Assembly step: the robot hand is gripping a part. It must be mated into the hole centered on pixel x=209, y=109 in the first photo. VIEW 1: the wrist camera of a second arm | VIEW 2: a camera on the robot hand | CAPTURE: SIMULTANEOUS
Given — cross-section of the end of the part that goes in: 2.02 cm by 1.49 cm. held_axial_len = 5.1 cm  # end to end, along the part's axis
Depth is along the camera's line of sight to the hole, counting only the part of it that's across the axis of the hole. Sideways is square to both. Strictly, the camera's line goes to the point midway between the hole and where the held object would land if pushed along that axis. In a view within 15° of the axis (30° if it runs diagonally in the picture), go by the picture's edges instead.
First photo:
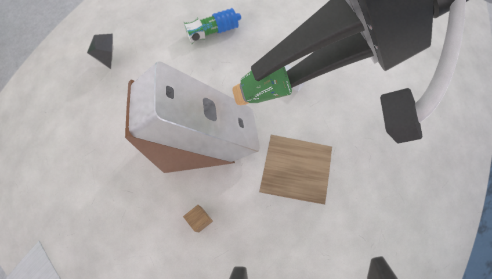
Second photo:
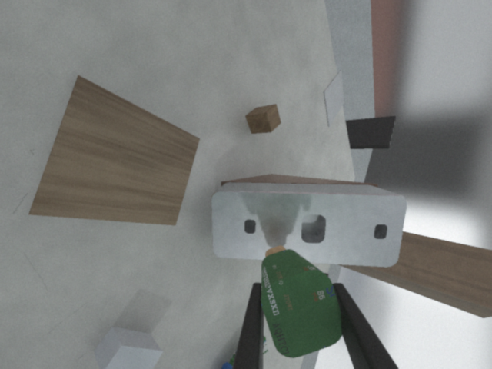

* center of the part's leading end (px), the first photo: (238, 96)
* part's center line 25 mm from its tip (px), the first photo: (257, 86)
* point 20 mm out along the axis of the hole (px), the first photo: (226, 100)
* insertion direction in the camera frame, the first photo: [-0.79, 0.34, 0.51]
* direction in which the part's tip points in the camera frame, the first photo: [-0.72, 0.24, 0.65]
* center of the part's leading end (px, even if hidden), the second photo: (277, 260)
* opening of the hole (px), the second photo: (313, 229)
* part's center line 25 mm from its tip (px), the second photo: (287, 280)
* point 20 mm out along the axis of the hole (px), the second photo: (321, 241)
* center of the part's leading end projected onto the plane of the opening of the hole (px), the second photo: (276, 248)
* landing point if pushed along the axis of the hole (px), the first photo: (226, 102)
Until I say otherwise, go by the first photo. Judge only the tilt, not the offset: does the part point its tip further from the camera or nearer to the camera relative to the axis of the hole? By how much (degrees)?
further, 11°
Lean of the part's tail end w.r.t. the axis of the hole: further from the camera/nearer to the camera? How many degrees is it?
nearer, 11°
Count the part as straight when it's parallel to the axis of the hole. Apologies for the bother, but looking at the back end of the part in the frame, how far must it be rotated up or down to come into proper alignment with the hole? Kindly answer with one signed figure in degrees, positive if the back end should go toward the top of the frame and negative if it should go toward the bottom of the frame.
+2°
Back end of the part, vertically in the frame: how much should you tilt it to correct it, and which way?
2°, up
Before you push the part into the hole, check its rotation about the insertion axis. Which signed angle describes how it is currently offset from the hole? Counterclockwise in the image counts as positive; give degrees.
+18°
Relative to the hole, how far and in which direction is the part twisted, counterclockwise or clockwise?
It's twisted 18° counterclockwise.
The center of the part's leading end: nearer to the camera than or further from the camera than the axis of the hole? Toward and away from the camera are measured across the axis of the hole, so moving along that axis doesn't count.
further
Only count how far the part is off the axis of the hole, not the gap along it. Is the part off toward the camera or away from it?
away
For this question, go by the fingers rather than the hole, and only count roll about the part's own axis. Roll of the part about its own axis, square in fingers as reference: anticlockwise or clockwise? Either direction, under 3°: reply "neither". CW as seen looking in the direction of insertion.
anticlockwise
